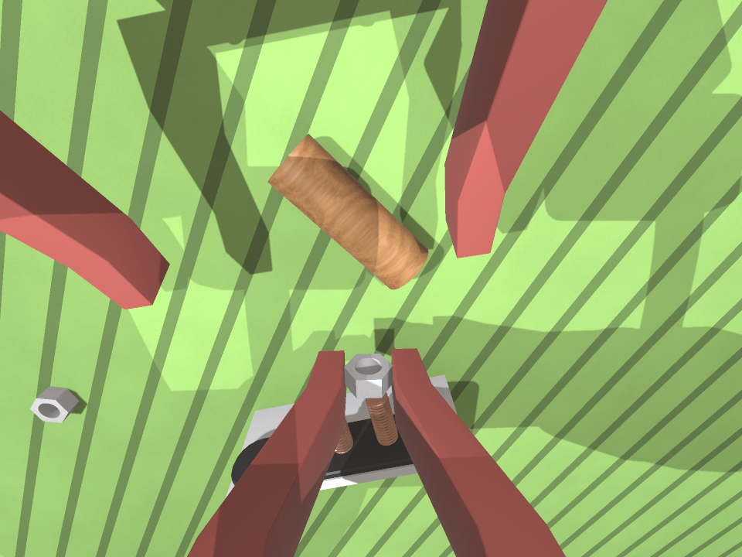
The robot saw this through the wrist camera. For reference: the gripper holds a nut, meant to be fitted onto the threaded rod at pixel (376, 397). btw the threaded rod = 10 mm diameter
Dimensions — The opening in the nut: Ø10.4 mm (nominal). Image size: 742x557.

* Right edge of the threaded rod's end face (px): x=387, y=393
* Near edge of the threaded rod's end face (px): x=378, y=405
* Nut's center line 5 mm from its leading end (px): x=368, y=373
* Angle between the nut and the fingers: 90 degrees
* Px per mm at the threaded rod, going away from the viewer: 1.7
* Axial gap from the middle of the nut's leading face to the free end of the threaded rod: 14.7 mm
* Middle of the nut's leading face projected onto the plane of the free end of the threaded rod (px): x=376, y=411
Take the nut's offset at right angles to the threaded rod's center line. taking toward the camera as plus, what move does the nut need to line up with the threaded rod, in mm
-8.0 mm
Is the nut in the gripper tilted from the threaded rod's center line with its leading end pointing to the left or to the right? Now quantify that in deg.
Left, 12 degrees
